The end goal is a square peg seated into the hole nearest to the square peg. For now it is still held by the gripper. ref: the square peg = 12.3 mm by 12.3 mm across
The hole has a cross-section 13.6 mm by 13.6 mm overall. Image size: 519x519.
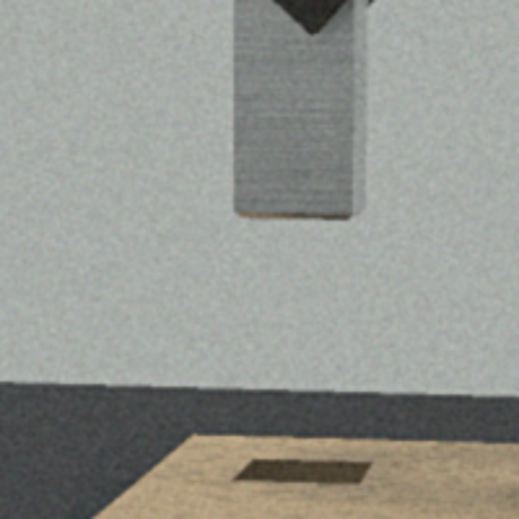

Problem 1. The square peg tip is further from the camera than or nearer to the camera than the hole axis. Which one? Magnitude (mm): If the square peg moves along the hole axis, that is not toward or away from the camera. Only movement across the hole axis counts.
0.0 mm
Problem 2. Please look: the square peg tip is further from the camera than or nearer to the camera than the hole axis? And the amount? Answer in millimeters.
0.0 mm
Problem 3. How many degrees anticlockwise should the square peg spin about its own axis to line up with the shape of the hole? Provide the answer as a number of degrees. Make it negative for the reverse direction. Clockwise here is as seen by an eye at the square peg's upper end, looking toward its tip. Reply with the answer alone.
0
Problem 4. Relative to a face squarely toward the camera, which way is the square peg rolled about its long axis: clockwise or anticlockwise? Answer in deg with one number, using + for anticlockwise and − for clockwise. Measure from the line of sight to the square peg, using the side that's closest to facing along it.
-8
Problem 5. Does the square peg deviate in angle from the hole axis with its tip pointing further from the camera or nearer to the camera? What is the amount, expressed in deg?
0°
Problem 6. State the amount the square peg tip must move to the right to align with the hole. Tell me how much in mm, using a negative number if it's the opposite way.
0.4
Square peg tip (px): (301, 216)
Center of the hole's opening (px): (304, 471)
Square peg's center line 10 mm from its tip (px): (302, 120)
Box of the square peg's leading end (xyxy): [241, 212, 359, 220]
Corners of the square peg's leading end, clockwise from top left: (241, 218), (258, 212), (359, 214), (347, 220)
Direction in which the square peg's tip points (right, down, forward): [-0.01, 0.98, 0.18]
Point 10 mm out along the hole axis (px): (304, 379)
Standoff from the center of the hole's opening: 27.3 mm
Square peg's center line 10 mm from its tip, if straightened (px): (302, 120)
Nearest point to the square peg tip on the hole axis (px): (305, 216)
